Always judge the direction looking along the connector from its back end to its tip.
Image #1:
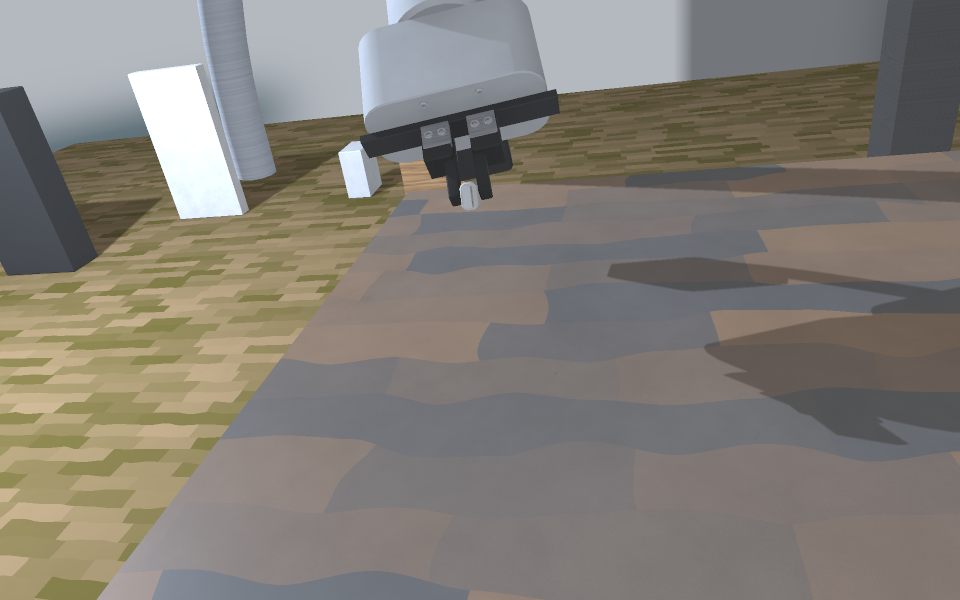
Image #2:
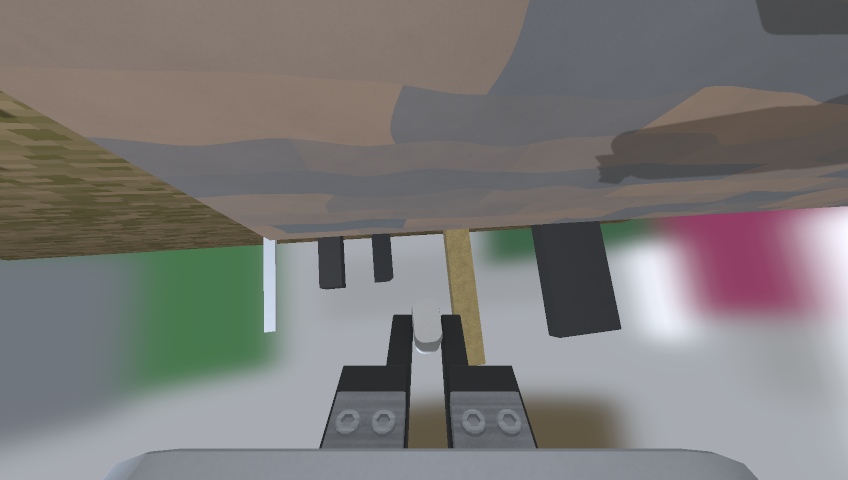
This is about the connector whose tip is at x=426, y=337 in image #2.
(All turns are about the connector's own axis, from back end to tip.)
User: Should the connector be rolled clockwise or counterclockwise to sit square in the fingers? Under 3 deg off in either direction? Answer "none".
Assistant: Clockwise
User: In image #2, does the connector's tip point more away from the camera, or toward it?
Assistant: Away
